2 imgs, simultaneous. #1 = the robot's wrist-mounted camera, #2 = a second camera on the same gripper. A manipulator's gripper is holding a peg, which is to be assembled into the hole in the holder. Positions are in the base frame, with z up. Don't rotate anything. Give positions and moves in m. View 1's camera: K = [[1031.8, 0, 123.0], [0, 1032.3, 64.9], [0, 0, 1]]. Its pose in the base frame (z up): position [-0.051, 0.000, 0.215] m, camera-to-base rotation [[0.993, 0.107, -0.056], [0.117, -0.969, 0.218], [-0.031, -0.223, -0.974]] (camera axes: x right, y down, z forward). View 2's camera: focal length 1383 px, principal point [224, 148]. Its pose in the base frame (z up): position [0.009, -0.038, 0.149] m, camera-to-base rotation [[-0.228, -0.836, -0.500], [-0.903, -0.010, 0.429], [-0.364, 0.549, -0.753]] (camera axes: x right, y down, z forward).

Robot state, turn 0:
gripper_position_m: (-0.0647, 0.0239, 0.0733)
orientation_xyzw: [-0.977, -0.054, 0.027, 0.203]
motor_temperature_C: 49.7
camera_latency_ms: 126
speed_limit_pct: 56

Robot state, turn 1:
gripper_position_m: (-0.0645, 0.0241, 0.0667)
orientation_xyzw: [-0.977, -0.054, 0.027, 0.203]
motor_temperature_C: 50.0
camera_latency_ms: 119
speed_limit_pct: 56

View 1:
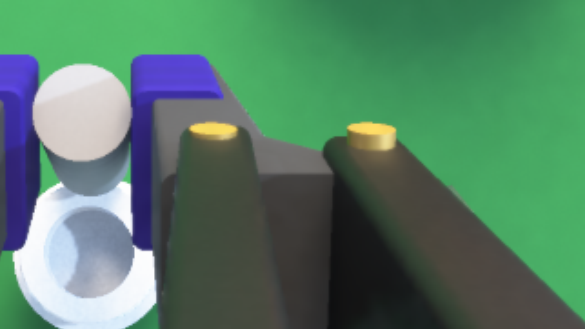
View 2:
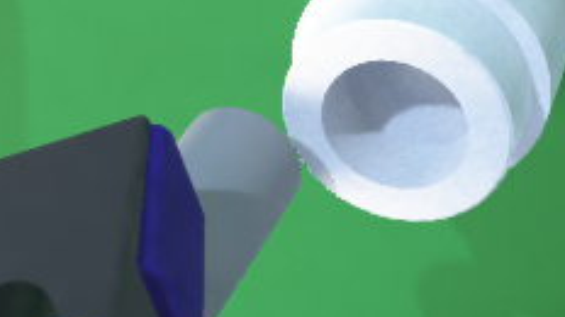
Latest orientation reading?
[-0.977, -0.054, 0.027, 0.203]
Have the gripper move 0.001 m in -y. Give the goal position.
(-0.0645, 0.0231, 0.0667)
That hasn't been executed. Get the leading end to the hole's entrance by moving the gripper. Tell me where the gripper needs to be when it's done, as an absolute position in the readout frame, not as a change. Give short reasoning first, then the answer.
Now at (-0.0645, 0.0241, 0.0667)
Move by (0.0013, -0.0156, -0.0050)
x: -0.0645 + 0.0013 = -0.0632
y: 0.0241 - 0.0156 = 0.0085
z: 0.0667 - 0.0050 = 0.0617
=> (-0.0632, 0.0085, 0.0617)
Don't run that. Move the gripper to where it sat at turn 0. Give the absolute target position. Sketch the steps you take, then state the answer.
Now at (-0.0645, 0.0241, 0.0667)
Move by (-0.0002, -0.0002, 0.0066)
x: -0.0645 - 0.0002 = -0.0647
y: 0.0241 - 0.0002 = 0.0239
z: 0.0667 + 0.0066 = 0.0733
=> (-0.0647, 0.0239, 0.0733)
